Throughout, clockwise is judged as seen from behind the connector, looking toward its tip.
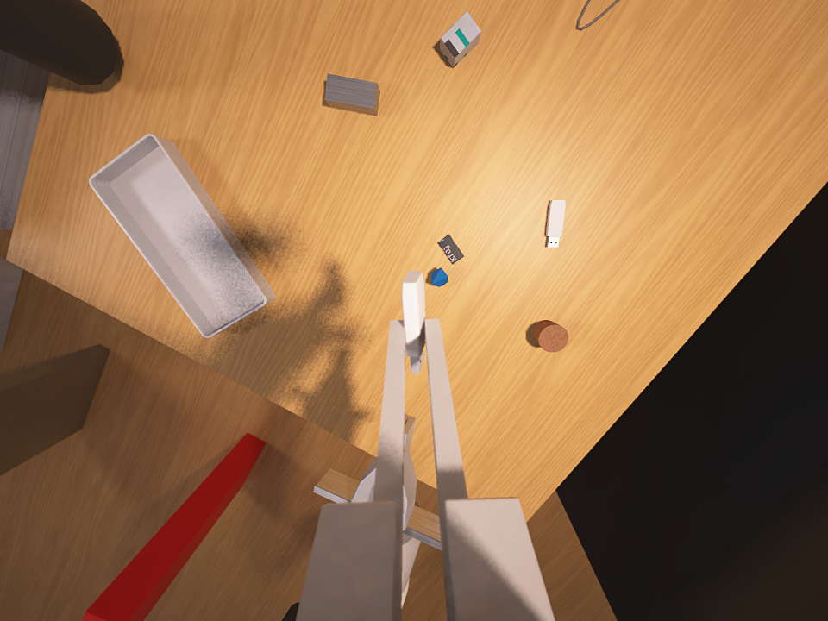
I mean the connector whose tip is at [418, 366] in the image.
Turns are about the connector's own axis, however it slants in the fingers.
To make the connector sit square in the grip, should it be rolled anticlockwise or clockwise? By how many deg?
anticlockwise, 14°
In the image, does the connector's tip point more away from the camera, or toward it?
away
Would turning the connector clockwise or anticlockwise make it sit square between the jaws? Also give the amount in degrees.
anticlockwise, 14°
